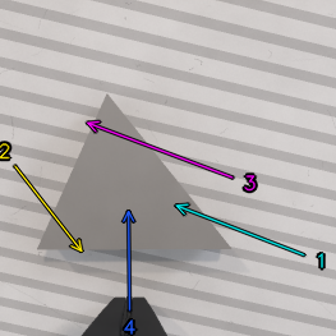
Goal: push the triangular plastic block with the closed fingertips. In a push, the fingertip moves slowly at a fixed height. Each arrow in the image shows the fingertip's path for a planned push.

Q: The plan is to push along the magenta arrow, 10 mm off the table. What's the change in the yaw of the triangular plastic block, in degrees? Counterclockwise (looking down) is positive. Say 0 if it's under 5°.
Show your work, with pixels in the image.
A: The push goes from [232, 177] to [87, 123].
In the image, it goes mostly left.
The center of mass is at [127, 196].
The push's line passes above the center of mass.
Pushing left, above the center of mass, turns it counterclockwise.
Answer: 24
